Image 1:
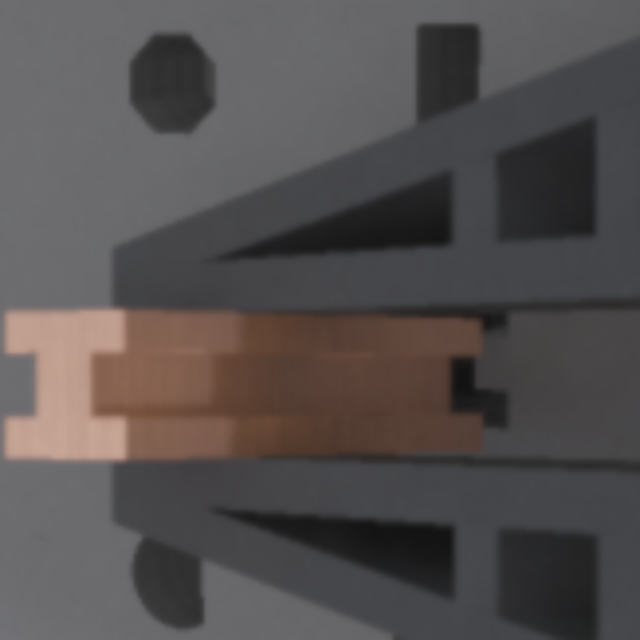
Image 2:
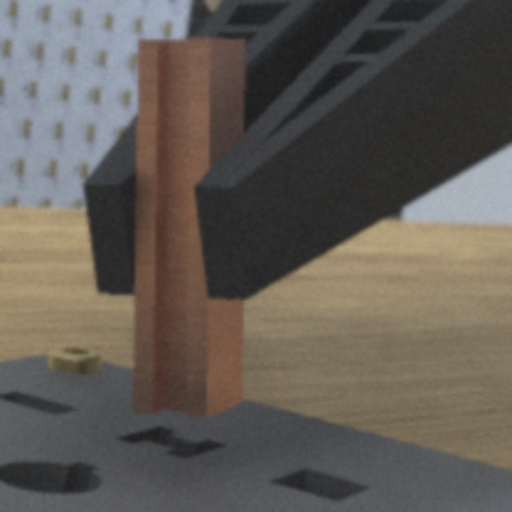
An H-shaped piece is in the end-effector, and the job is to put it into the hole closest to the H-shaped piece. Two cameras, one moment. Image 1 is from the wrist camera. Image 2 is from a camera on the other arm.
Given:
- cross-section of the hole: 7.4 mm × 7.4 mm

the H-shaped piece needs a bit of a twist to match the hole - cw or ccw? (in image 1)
cw
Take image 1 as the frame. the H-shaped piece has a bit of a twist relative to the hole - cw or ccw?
ccw
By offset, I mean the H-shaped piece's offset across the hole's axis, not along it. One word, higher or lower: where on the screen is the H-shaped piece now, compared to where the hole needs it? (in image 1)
lower
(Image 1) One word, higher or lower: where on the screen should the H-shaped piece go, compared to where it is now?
higher
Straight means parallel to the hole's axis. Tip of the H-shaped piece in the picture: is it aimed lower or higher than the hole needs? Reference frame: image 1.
lower
